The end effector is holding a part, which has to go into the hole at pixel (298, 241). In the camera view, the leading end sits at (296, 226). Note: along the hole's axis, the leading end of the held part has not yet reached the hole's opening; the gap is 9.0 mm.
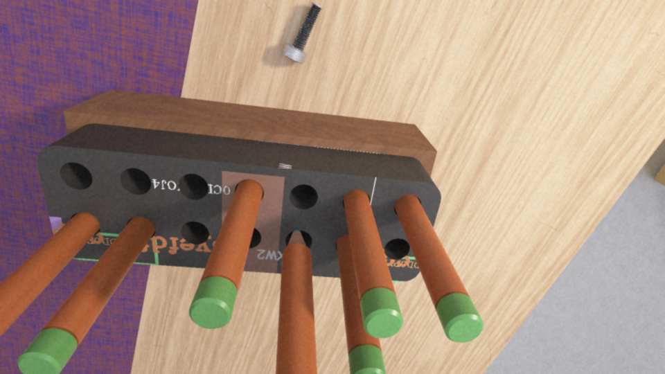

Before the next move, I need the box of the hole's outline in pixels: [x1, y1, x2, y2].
[285, 230, 312, 252]
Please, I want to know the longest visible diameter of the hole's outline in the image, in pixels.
27
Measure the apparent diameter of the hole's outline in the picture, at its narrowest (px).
22
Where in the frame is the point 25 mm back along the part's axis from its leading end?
(296, 258)
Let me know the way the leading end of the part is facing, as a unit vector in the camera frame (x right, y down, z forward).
[-0.08, -0.47, 0.88]
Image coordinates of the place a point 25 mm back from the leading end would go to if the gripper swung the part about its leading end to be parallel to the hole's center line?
(294, 257)
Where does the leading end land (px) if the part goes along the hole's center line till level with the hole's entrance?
(297, 217)
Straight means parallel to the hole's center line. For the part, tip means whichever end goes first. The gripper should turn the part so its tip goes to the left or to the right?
So the tip goes to the right.
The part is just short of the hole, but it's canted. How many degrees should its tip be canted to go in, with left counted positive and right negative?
-2°
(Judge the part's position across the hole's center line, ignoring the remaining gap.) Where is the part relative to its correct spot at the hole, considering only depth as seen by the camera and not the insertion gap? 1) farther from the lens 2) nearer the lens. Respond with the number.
2
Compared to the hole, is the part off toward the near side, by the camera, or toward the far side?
Toward the near side, 14.8 mm.
